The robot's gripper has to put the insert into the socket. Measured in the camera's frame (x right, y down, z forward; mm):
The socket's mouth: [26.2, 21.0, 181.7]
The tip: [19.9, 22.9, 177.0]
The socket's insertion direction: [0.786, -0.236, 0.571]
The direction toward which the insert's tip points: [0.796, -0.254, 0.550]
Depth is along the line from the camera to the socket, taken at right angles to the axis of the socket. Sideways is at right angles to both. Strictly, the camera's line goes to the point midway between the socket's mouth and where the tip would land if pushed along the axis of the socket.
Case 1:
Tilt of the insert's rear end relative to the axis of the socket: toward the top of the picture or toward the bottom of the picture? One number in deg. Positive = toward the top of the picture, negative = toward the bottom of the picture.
-0.5

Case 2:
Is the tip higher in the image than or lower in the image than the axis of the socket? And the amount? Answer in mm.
0.0 mm

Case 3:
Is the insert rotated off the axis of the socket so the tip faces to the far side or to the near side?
Near side
